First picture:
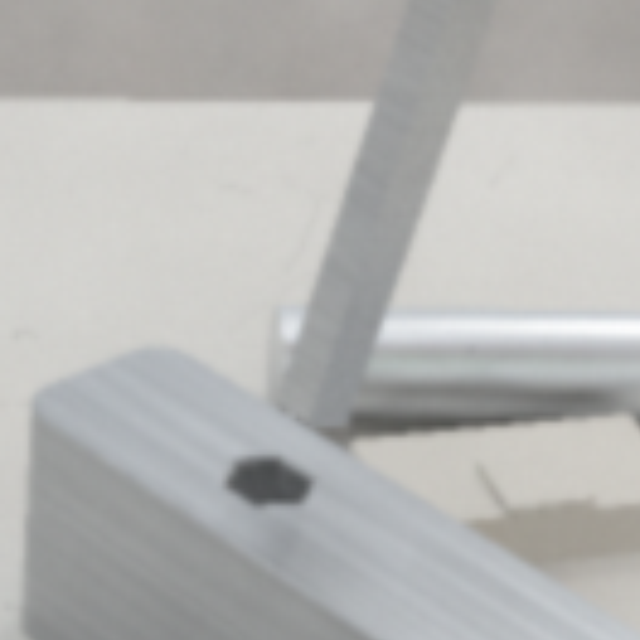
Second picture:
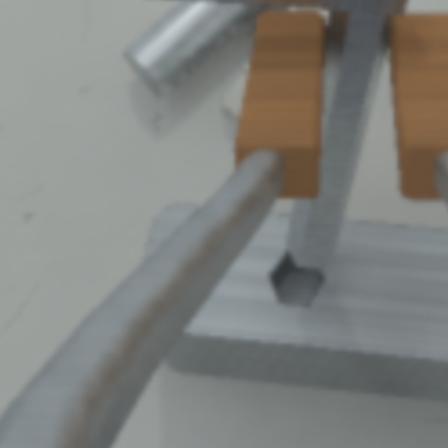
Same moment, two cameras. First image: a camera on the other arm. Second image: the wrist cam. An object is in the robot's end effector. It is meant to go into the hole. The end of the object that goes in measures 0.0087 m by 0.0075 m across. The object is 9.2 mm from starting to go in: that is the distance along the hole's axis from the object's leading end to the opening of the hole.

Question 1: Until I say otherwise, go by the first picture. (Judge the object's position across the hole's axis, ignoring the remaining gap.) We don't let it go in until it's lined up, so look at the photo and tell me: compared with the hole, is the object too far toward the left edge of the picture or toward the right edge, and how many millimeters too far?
Toward the right edge, 4 mm
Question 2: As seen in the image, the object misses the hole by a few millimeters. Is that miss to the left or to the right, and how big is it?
To the right, 4 mm
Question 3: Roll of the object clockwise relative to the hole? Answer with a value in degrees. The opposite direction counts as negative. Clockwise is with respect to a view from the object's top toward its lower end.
-6
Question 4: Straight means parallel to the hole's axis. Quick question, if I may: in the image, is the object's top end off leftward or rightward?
It is off 10° rightward.
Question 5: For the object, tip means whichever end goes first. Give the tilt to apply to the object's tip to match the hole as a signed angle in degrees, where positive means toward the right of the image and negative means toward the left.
+10°
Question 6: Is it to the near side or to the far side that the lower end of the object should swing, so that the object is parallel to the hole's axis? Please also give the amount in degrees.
1° to the near side
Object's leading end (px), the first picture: (313,406)
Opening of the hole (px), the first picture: (268,480)
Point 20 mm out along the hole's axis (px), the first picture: (288,307)
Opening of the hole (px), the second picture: (296,277)
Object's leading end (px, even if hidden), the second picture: (310,247)
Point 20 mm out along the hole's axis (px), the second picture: (288,239)
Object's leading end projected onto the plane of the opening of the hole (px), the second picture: (313,264)
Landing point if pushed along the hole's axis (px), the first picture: (303,484)
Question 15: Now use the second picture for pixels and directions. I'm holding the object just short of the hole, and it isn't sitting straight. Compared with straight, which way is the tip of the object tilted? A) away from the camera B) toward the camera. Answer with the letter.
B
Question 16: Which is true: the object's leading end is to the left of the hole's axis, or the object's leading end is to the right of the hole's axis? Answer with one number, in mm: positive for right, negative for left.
3
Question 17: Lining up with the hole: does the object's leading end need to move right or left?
Left
